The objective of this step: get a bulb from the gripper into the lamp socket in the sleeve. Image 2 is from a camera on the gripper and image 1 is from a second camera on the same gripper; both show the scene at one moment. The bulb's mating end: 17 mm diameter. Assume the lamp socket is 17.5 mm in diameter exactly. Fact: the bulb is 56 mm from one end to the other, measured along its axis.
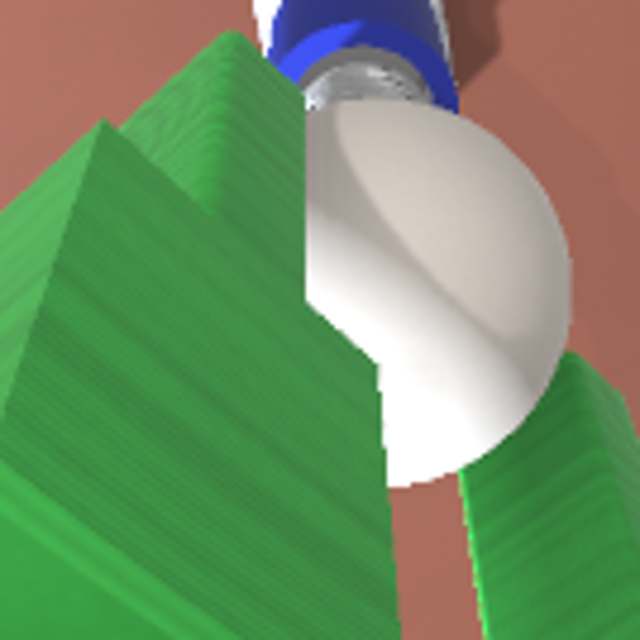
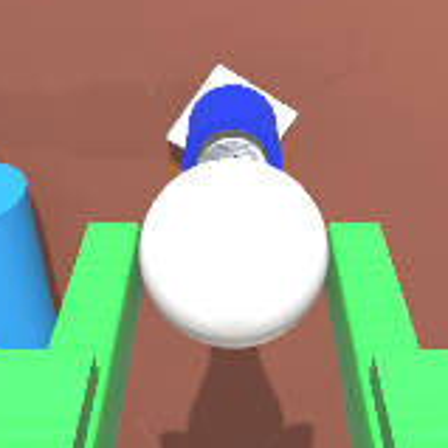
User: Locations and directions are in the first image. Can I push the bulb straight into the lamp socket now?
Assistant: Yes. It's lined up and straight, so push it straight in.
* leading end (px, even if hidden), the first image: (361, 125)
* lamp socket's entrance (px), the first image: (361, 113)
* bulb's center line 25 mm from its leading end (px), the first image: (370, 225)
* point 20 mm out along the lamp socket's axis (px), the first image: (368, 188)
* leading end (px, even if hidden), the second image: (232, 169)
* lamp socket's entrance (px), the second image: (232, 163)
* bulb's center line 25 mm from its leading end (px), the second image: (233, 220)
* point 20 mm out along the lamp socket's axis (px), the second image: (232, 201)
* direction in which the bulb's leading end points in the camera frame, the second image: [-0.01, -0.47, 0.88]
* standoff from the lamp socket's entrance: 3 mm
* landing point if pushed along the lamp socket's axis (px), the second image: (232, 163)
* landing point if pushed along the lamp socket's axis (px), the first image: (360, 113)
